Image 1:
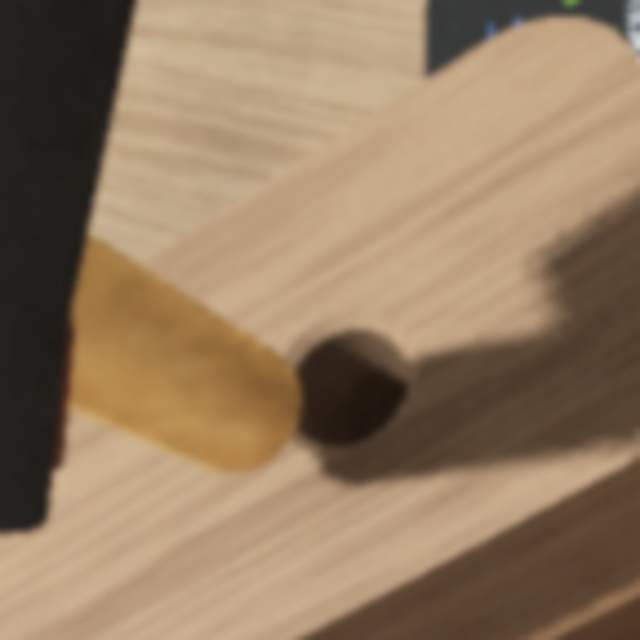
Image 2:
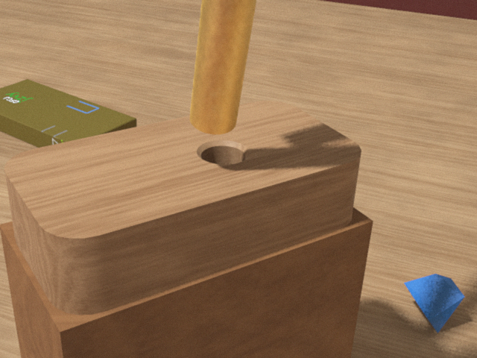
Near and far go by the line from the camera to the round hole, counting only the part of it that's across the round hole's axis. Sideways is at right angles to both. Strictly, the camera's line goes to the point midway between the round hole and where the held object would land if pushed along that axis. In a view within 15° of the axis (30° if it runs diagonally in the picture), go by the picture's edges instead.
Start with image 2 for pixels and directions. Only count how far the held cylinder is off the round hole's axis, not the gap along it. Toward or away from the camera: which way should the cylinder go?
Away from the camera
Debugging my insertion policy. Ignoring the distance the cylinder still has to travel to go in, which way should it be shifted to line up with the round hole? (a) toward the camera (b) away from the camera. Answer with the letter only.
b
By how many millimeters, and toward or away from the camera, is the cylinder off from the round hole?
9.6 mm toward the camera.
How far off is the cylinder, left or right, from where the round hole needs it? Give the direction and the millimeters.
3.4 mm left
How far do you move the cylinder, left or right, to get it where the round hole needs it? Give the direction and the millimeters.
3.4 mm right
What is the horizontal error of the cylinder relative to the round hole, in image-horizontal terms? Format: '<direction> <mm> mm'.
left 3.4 mm
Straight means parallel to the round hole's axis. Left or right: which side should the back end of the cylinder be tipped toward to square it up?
Left
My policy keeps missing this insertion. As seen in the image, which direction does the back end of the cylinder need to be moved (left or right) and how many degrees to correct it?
Left, 5 degrees
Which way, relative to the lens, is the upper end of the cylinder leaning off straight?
Toward the lens
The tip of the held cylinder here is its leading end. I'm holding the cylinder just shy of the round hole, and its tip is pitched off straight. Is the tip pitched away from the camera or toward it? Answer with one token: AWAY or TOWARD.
AWAY
